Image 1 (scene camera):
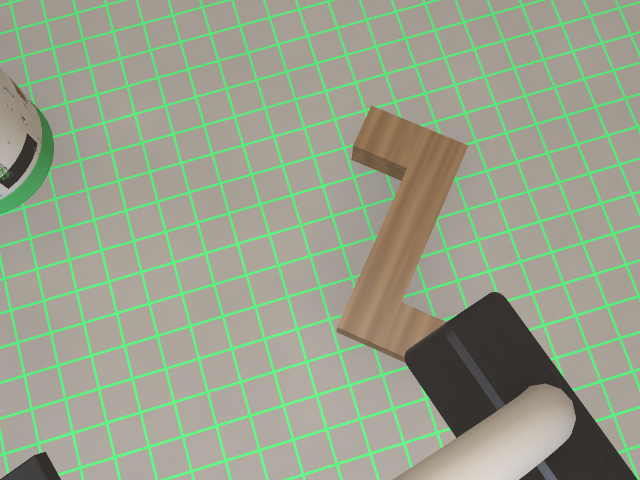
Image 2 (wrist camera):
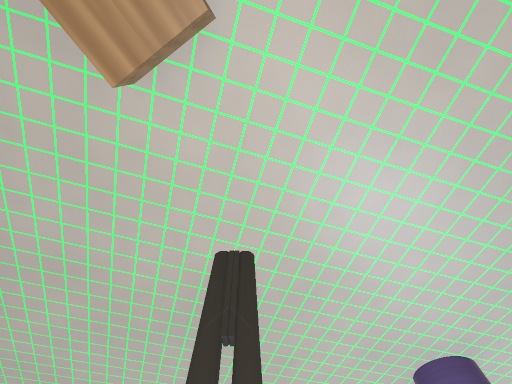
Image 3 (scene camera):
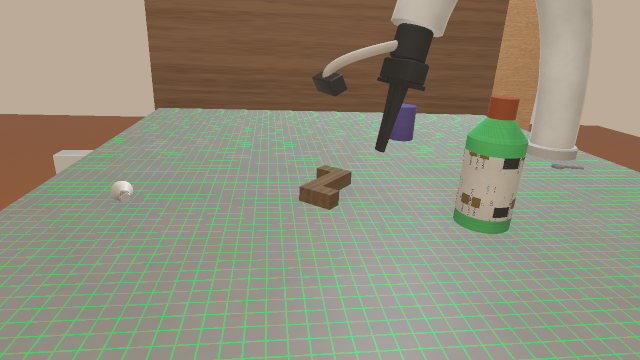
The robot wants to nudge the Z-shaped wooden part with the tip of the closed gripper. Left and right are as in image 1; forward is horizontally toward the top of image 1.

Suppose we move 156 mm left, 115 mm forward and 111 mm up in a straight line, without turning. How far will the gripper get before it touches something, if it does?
All the way
